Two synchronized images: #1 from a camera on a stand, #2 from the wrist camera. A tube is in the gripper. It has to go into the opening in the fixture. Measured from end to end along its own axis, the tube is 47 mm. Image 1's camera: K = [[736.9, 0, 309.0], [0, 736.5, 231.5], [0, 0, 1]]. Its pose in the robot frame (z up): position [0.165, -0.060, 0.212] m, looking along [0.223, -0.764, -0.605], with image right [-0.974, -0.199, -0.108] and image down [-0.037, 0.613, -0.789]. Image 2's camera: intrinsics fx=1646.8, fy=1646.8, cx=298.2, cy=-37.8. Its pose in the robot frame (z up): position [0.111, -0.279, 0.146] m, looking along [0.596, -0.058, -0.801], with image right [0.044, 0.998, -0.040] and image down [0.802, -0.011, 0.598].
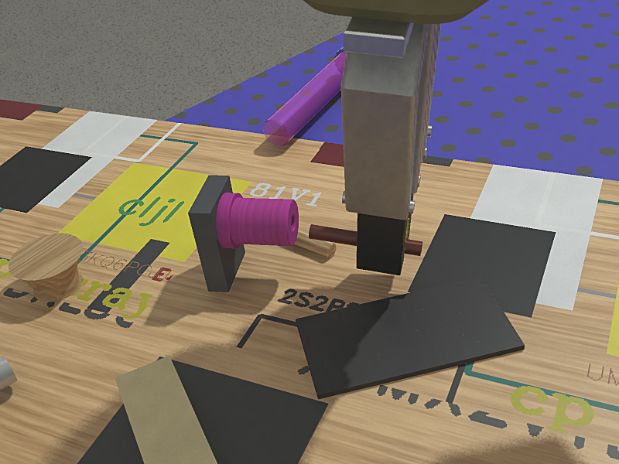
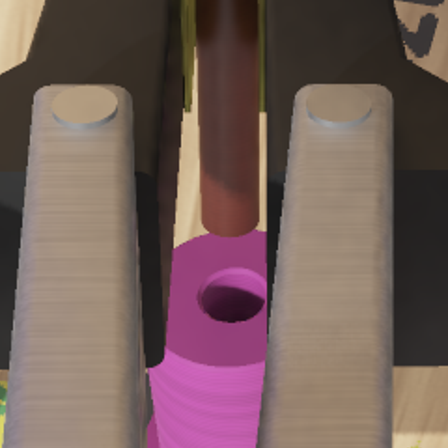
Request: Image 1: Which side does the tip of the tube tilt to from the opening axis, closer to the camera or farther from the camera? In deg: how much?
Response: closer, 2°

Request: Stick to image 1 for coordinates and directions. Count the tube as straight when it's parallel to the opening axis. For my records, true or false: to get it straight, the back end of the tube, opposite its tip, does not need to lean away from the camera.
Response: True

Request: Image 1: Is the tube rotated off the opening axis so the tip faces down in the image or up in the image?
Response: up

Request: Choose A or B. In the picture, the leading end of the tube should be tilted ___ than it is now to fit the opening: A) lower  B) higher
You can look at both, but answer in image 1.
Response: A

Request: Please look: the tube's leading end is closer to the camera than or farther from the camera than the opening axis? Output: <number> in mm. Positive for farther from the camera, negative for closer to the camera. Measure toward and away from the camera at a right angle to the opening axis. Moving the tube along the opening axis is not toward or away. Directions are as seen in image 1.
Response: 2.9

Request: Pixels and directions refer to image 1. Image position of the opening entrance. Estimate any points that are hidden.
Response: (293, 222)

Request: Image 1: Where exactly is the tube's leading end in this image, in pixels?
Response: (310, 231)

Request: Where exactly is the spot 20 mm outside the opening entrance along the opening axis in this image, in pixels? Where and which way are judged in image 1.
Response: (340, 224)

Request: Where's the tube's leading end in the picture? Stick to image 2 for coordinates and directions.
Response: (230, 218)

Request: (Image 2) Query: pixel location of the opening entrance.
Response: (233, 294)

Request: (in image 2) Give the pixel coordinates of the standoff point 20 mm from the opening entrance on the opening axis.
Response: (219, 154)

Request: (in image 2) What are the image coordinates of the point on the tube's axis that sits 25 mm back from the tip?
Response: (227, 14)

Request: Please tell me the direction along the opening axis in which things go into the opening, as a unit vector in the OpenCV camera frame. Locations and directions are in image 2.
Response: [0.04, 0.80, 0.60]

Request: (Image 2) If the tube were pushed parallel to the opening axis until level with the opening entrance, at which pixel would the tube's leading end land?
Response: (234, 263)

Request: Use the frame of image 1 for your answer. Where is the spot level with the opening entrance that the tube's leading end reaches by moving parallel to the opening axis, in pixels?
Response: (294, 230)

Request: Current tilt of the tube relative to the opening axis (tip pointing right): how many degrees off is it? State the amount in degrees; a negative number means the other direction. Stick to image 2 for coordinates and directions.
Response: -4

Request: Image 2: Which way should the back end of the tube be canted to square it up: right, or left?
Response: It should be canted left.

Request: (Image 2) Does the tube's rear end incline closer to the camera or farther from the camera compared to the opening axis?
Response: farther

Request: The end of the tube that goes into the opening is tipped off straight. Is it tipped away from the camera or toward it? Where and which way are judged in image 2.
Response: toward
